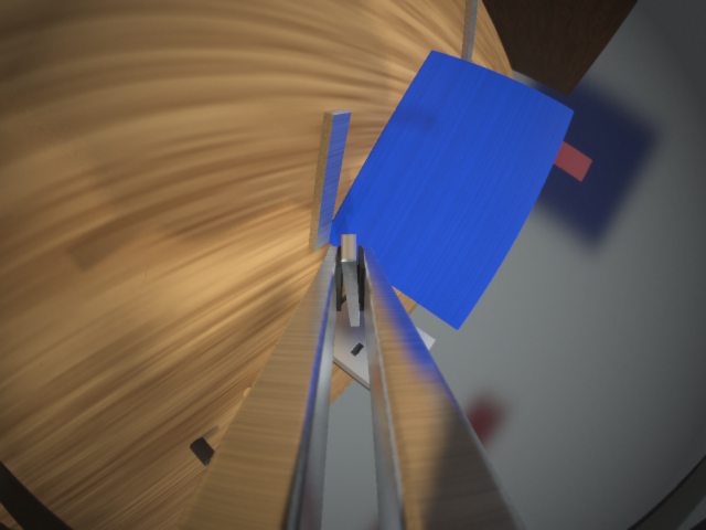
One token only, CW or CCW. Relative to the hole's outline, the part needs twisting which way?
CW
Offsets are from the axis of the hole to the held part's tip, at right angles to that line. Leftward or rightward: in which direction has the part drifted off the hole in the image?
Leftward
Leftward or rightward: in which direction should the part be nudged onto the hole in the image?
Rightward
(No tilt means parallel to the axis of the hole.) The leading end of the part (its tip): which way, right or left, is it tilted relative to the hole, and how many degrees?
Right, 2°
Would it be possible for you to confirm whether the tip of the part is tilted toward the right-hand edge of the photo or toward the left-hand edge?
It is tilted toward the right-hand edge.
